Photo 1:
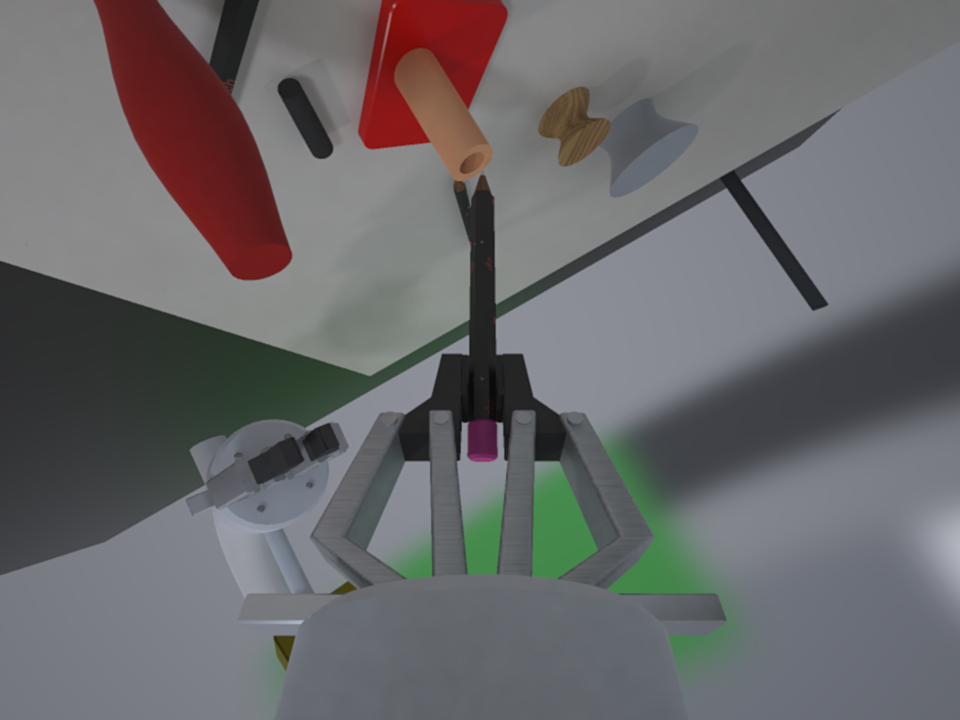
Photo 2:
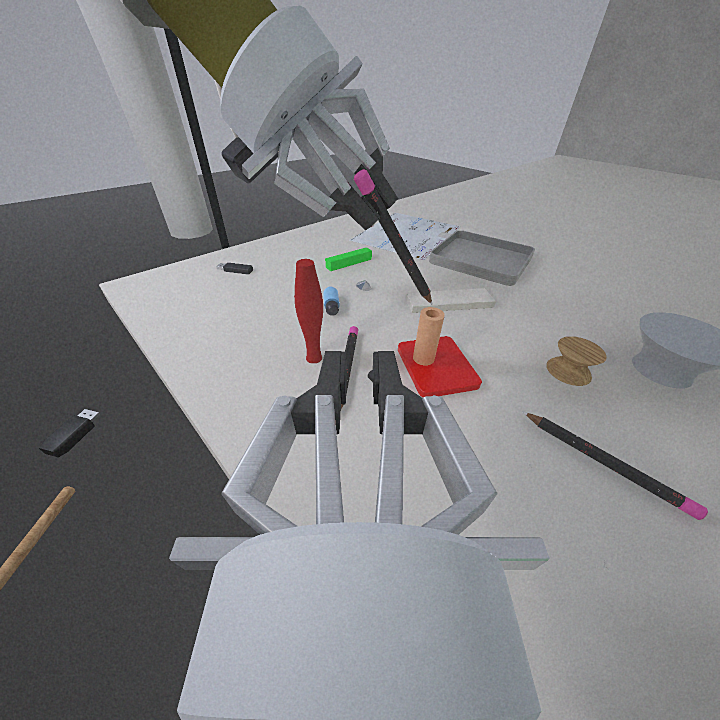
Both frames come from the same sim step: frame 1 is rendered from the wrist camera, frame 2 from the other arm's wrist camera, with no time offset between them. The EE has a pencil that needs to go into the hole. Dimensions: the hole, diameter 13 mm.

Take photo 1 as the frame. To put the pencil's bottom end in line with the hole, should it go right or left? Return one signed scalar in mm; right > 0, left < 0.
-2.2
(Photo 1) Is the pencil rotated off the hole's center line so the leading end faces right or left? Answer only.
Right
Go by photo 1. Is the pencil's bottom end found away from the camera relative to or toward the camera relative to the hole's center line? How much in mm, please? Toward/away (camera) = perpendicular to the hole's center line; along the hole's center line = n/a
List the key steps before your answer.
Photo 1: leading end at (482, 171), hole at (472, 163)
Photo 2: leading end at (432, 304), hole at (432, 313)
Let g be the gap along the axis, d the offset away from photo 1's camera, and s the offset to the right in photo 1
s ≈ 2.2 mm
In photo 1 it looks 5.2 mm out along the axis: 0.87 g + 0.49 d = 5.2
In photo 2 it looks -2.2 mm across the axis (right is positive): 0.96 d + 0.29 s = -2.2
Solving: g = 7.6 mm, d = -3.0 mm
Answer: Toward, 3.0 mm
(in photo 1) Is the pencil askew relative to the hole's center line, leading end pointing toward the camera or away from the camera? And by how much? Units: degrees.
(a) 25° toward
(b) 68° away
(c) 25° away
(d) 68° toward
c
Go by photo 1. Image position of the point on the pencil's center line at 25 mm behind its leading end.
(482, 214)
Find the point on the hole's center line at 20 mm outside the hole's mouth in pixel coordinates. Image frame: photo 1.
(493, 198)
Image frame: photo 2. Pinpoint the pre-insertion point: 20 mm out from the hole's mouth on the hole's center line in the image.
(436, 294)
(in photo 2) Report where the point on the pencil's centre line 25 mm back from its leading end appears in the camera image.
(421, 285)
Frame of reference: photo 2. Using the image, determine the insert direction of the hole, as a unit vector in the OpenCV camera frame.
[-0.02, 0.75, 0.66]
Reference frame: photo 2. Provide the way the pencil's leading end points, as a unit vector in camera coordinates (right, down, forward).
[0.51, 0.56, 0.65]
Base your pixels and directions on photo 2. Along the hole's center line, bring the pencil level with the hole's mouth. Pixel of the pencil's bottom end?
(430, 311)
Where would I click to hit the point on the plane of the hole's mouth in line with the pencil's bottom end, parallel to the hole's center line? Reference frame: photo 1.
(474, 157)
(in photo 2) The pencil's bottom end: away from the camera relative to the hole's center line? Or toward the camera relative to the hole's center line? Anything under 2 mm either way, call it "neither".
Away
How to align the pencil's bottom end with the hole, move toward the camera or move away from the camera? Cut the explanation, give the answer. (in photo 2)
Toward
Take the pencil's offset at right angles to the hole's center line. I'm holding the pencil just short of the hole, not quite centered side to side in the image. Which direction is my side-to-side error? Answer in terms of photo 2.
Leftward.
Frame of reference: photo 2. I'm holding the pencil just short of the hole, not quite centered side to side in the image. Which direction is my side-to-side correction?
Rightward.
